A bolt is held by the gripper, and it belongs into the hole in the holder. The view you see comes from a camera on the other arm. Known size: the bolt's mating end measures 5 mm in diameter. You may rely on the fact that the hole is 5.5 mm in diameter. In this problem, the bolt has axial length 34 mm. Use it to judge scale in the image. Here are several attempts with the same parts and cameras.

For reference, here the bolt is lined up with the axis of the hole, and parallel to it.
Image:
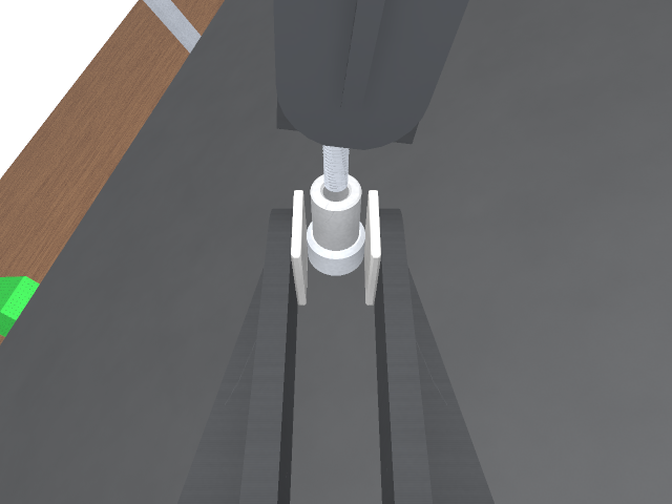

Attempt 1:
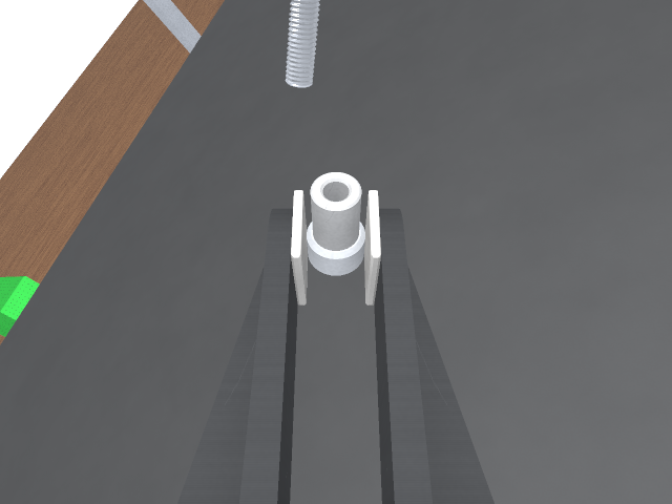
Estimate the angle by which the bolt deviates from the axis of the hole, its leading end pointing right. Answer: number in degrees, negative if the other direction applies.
-7.5

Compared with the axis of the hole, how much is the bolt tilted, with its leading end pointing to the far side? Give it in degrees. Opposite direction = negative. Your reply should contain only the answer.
-16.8

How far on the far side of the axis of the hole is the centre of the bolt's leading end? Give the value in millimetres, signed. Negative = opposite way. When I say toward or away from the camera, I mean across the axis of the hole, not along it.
6
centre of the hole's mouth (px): [336, 189]
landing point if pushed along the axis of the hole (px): [305, 170]

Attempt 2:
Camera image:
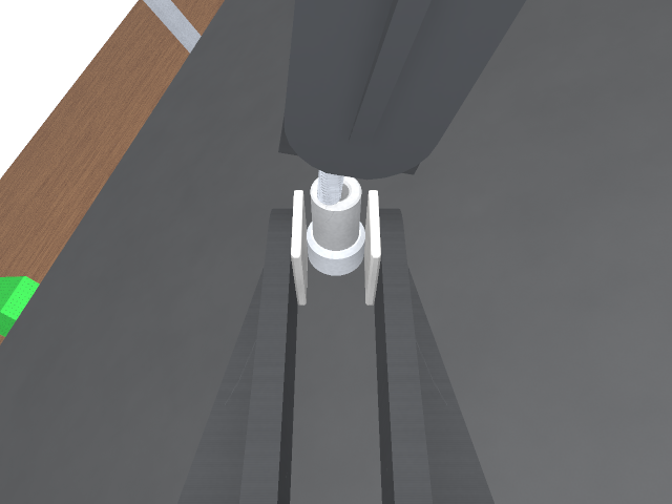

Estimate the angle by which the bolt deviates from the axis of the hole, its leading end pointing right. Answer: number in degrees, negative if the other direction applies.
-4.7

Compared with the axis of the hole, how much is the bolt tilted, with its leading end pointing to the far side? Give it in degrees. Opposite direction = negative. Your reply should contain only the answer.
4.5

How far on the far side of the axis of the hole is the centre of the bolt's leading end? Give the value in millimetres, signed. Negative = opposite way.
-3
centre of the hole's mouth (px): [336, 189]
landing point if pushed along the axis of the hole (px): [329, 200]

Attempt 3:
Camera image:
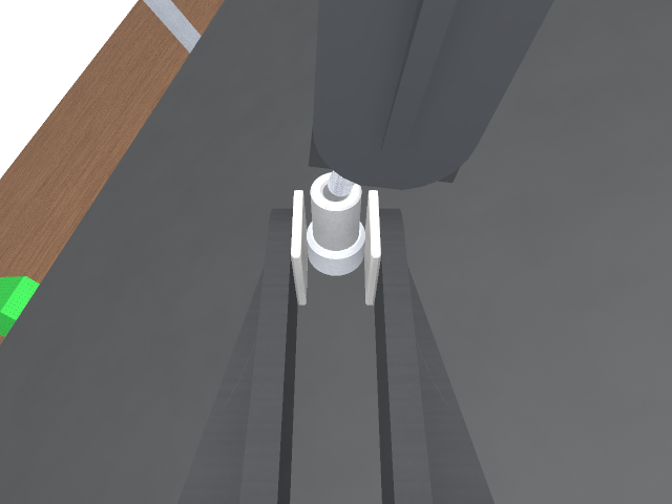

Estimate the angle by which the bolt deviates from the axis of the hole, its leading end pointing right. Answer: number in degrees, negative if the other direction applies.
-12.3

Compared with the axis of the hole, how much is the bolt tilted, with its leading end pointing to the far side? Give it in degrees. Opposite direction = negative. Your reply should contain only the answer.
14.6

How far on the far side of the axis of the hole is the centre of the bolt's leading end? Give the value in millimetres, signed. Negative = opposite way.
-3
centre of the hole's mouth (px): [336, 189]
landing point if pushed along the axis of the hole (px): [339, 199]
